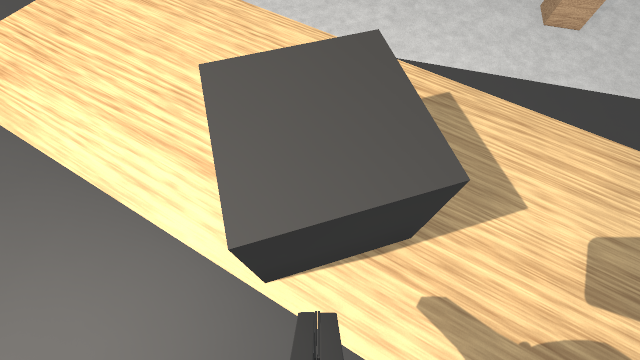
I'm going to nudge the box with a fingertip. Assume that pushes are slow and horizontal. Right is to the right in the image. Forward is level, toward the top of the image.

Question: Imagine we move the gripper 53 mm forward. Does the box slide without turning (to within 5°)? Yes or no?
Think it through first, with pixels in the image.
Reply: The push goes from (317, 318) to (318, 187).
In the image, it goes mostly up.
The center of mass is at (318, 162). Projected to the push's height, it's at (319, 126).
The push's line passes through the center of mass.
Pushing up, through the center of mass, slides it with almost no turn.
Answer: Yes
